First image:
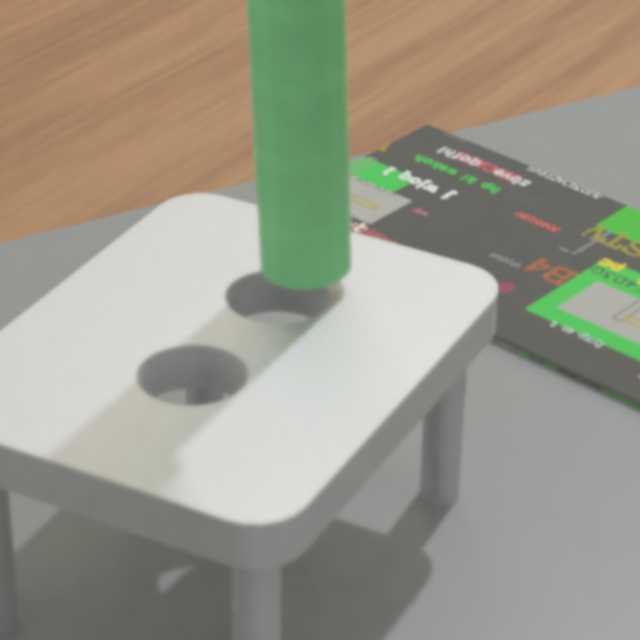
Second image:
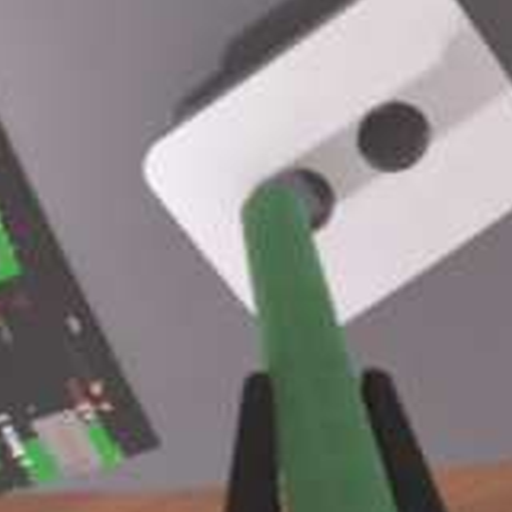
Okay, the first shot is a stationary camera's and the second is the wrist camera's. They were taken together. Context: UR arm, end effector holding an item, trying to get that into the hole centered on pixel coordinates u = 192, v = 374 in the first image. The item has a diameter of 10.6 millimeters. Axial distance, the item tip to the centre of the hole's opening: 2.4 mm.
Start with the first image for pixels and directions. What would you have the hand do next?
Tilt the item's back end 2 degrees right, pivoting on its tip. Move the item 13 mm left and 19 mm toward the camera. Then push it straight in.
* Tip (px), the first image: (306, 265)
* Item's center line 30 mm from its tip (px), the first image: (296, 22)
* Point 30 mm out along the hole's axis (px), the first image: (186, 122)
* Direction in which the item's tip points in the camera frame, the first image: [-0.01, 0.82, 0.58]
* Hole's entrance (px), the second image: (393, 137)
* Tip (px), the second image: (272, 215)
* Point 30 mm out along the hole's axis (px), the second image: (425, 203)
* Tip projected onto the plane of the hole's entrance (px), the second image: (272, 210)
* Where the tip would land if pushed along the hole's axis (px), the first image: (305, 283)
